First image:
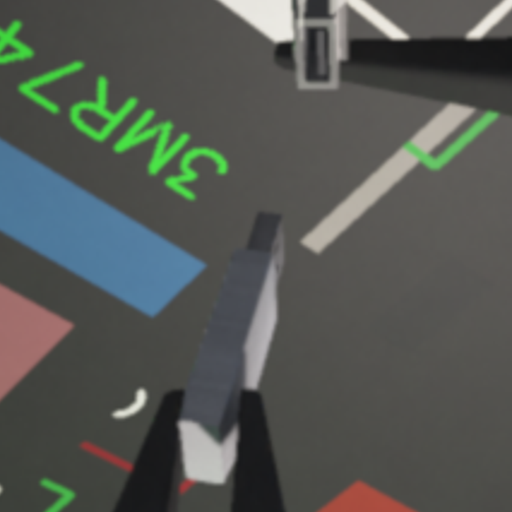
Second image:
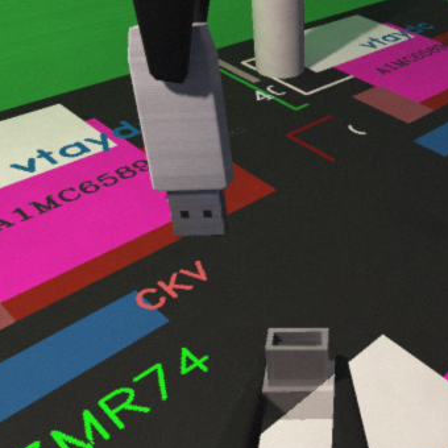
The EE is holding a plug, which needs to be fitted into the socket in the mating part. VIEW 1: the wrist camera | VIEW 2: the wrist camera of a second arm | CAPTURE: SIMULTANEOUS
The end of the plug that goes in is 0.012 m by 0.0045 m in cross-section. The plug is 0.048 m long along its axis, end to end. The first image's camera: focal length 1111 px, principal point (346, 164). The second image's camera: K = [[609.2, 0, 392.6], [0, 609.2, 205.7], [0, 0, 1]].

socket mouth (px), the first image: (316, 54)
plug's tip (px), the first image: (271, 235)
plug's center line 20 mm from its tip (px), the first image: (245, 317)
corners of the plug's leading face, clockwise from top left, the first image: (258, 210), (282, 213), (284, 260), (260, 257)
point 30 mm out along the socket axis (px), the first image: (309, 147)
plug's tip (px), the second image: (202, 232)
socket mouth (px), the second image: (297, 338)
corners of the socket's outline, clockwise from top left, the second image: (273, 332), (322, 331), (321, 345), (271, 346)
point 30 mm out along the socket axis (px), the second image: (292, 241)
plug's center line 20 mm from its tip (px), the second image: (189, 152)
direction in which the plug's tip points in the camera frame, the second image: [0.03, 0.92, 0.39]
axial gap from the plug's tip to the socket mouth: 27.0 mm
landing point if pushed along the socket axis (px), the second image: (215, 317)
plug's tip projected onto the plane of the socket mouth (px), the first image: (281, 149)
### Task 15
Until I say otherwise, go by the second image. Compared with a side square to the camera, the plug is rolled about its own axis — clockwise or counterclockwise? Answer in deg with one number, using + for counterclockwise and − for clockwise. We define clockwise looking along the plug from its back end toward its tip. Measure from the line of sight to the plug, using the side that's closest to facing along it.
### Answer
-19
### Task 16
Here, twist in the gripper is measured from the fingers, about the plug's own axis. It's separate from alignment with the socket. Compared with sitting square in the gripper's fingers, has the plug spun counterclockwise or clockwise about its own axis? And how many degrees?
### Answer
1° counterclockwise
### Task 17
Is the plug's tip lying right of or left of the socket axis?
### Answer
left
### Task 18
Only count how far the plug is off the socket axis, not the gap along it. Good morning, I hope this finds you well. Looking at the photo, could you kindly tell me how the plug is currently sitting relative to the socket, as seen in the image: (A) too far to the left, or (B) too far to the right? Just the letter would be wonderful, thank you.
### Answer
A
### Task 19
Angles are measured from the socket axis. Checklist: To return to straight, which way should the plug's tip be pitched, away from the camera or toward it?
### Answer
The tip should be pitched 9° away from the camera.
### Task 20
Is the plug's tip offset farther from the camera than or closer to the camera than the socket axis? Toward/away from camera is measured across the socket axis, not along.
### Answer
farther
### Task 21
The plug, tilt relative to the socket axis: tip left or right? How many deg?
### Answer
2° right
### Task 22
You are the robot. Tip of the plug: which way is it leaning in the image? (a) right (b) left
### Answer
a
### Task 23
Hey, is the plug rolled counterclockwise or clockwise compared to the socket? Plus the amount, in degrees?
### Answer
3° clockwise
